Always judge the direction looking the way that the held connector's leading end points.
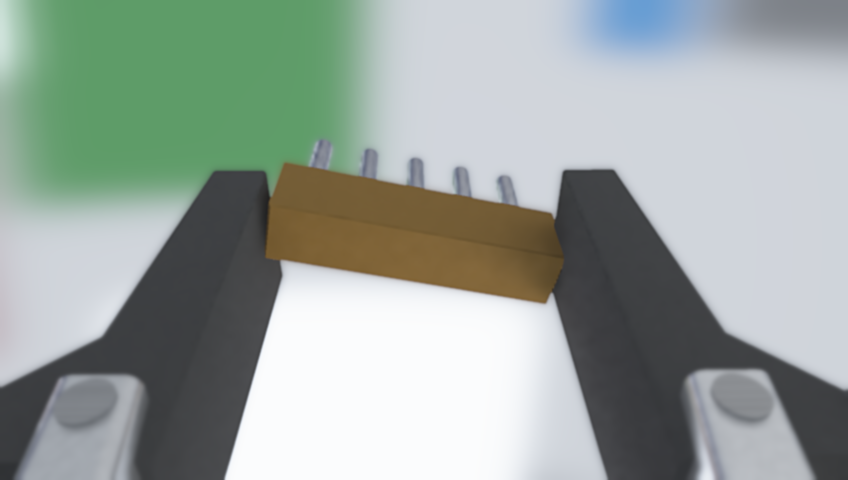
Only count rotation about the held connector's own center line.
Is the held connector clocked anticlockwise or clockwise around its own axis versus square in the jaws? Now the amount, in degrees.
clockwise, 13 degrees
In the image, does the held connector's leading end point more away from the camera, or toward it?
away
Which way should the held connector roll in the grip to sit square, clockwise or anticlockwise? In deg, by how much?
anticlockwise, 13 degrees
